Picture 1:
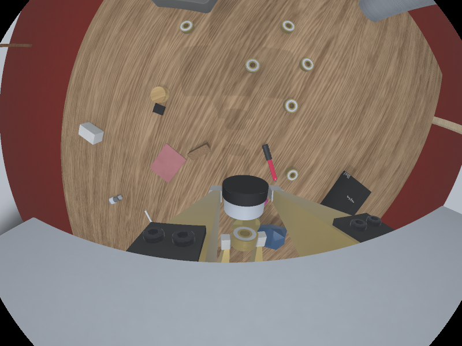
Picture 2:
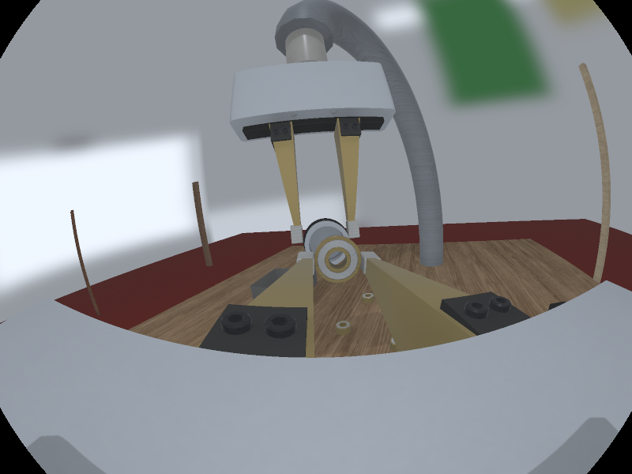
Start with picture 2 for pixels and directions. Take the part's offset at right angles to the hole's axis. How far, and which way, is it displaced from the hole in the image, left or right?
3.7 mm right
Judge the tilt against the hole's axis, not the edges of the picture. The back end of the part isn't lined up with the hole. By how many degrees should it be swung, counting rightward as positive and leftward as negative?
+4°
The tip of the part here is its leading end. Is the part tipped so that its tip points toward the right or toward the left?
Its tip points toward the right.
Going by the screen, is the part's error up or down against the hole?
The error is down on the screen.
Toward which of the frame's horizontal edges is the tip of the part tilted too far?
Toward the bottom edge
